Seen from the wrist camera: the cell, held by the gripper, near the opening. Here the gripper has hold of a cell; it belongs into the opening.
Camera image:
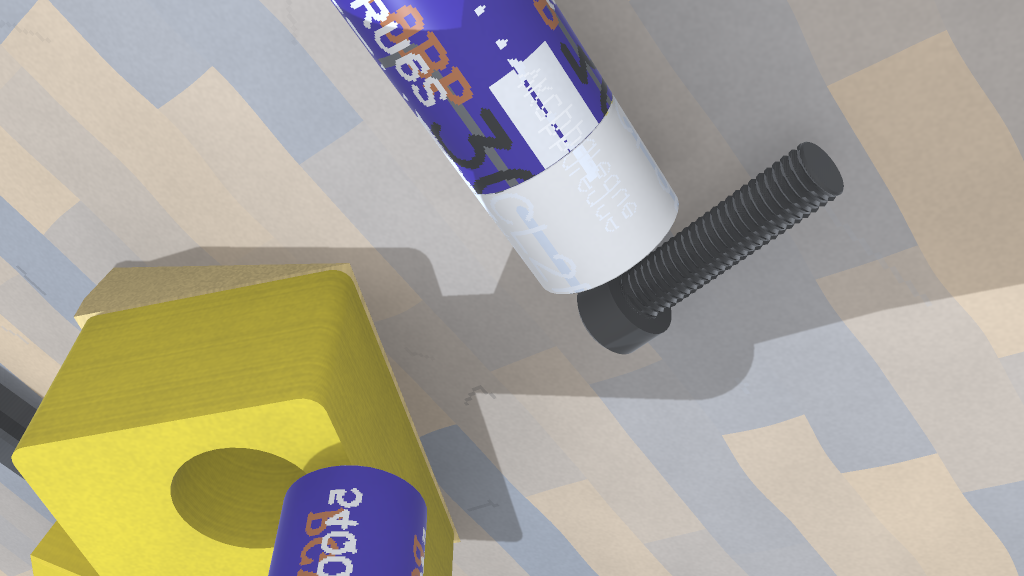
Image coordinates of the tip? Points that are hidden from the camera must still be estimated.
(356, 508)
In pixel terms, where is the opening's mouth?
(247, 500)
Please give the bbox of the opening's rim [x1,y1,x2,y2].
[170, 447, 322, 548]
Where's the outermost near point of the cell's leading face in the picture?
(368, 464)
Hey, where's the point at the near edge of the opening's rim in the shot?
(255, 449)
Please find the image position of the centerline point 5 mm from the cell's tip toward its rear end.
(352, 537)
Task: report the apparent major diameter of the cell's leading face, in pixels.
144 px
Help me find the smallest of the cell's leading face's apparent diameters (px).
86 px
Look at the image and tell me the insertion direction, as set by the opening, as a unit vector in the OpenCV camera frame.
[0.00, -0.60, 0.80]
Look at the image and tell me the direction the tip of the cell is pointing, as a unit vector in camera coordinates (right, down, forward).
[0.00, -0.66, 0.75]
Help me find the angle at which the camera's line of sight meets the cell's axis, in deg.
54°
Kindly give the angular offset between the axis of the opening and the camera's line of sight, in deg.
50°
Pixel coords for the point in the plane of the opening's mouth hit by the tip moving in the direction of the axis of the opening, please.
(358, 492)
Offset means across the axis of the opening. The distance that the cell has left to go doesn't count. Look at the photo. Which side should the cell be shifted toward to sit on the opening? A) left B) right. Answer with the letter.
A
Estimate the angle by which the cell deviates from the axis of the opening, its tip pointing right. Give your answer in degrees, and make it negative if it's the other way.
-1
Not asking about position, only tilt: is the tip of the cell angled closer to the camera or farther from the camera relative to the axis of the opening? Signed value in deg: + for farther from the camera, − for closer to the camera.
-4
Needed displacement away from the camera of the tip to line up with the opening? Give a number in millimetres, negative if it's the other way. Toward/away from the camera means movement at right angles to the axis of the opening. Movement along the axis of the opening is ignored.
+6
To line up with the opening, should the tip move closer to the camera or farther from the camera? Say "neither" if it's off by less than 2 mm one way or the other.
farther
